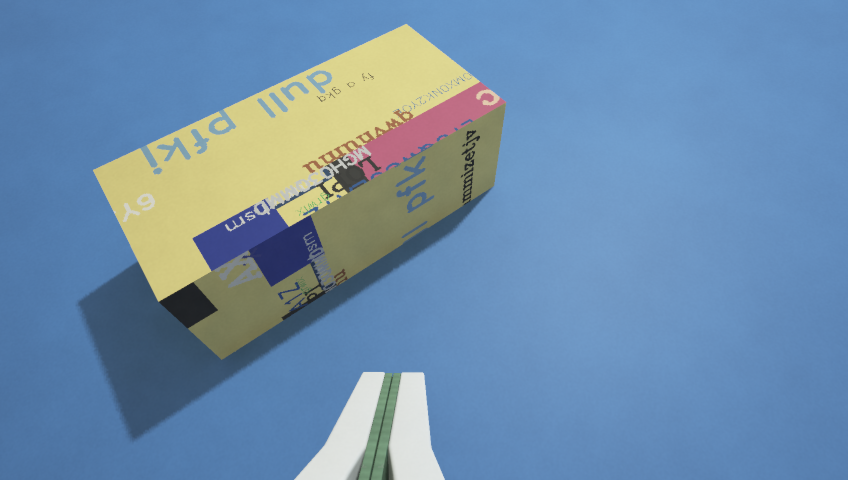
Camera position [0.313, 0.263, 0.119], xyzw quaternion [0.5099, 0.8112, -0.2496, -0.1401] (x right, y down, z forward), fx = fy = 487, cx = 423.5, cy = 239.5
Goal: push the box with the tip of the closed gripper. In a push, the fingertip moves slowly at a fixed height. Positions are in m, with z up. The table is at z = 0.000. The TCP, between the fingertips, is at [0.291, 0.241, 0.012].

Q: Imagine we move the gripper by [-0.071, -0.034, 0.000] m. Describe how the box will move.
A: It slides, and turns counterclockwise by about 30° (seen from above).
